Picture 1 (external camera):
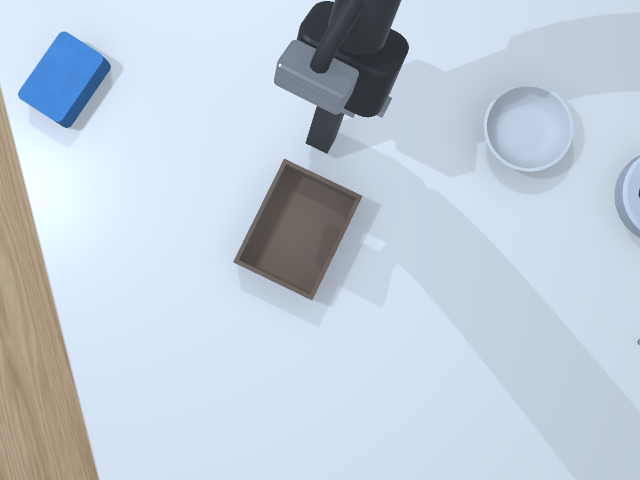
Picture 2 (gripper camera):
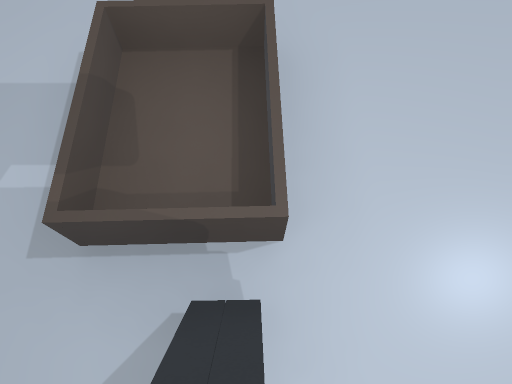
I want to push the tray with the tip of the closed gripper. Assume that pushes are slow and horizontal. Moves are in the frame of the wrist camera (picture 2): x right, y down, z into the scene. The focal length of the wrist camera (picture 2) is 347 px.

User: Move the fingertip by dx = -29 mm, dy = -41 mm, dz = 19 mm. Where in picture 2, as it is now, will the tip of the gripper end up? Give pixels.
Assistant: (157, 204)

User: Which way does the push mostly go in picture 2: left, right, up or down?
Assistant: up

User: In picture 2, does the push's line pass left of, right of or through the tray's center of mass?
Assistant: Left of it

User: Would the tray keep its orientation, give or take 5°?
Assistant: No.
